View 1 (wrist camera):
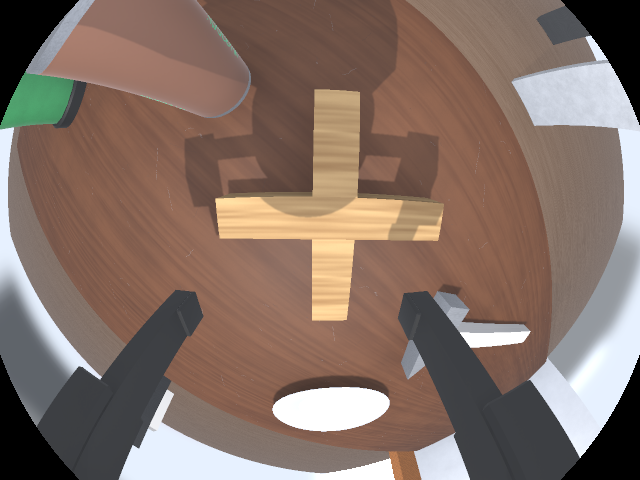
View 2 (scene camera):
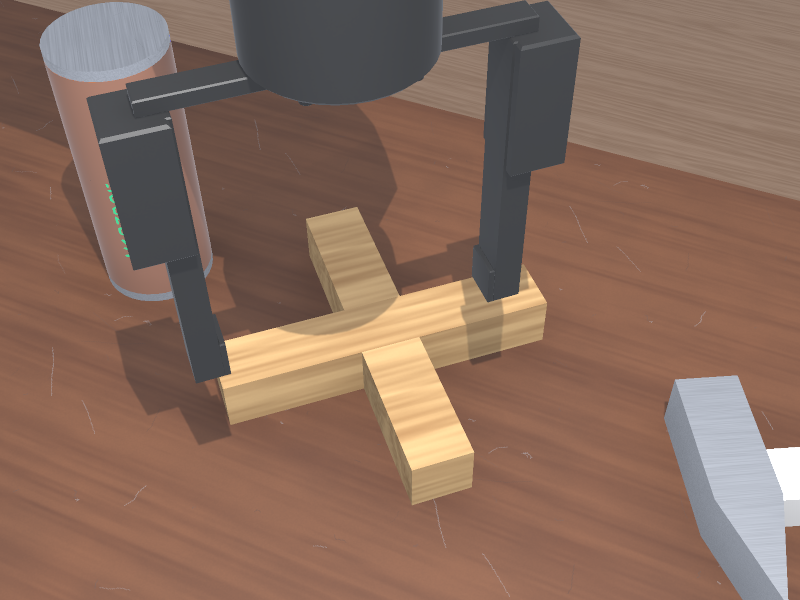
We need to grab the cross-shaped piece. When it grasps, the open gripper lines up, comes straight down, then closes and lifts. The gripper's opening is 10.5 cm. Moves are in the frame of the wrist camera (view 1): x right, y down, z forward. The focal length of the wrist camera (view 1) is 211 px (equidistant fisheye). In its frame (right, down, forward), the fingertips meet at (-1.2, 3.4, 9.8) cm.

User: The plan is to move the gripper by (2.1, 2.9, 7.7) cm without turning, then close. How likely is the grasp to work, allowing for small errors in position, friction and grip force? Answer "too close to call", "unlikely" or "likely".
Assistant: too close to call

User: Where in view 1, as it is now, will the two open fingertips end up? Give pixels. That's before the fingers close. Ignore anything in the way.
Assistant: (270, 312) and (389, 309)

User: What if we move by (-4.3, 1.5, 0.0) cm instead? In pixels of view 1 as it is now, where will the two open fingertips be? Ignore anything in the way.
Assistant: (150, 317) and (315, 335)

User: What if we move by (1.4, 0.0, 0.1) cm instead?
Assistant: (223, 306) and (423, 303)
